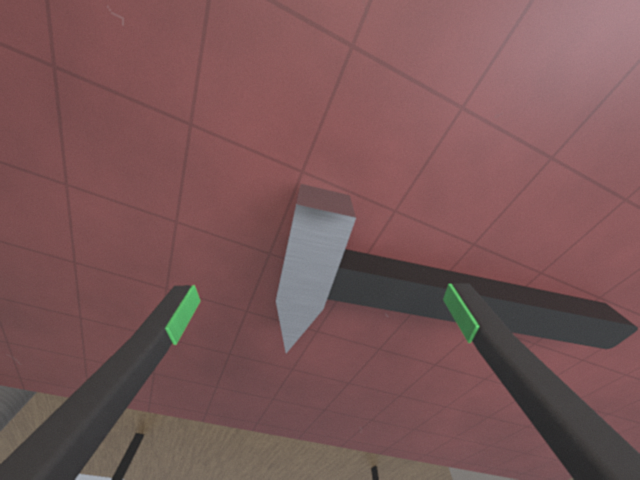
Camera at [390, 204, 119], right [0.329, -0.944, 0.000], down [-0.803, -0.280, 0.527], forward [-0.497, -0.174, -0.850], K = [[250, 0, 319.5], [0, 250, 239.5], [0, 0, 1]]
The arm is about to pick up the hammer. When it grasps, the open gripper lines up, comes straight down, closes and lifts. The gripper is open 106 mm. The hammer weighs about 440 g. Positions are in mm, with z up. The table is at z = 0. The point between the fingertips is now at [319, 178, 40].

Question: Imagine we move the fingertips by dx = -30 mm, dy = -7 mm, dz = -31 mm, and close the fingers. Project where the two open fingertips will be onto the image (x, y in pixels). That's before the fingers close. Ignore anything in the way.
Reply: [226, 293] and [404, 292]

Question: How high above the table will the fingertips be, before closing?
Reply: 9 mm

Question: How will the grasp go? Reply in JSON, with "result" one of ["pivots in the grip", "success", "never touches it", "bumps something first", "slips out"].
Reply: {"result": "bumps something first"}
